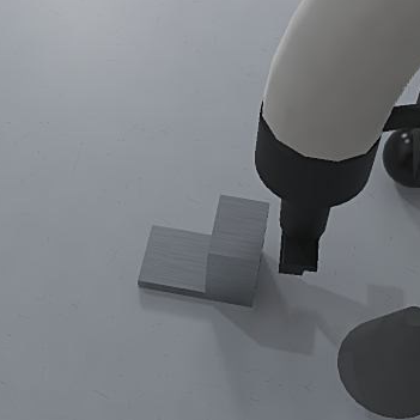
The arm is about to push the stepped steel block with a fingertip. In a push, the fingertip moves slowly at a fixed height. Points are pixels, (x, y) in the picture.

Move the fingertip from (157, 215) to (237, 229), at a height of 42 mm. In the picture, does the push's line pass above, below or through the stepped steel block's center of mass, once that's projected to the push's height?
Above it

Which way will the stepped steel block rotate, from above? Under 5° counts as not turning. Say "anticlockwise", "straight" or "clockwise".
clockwise
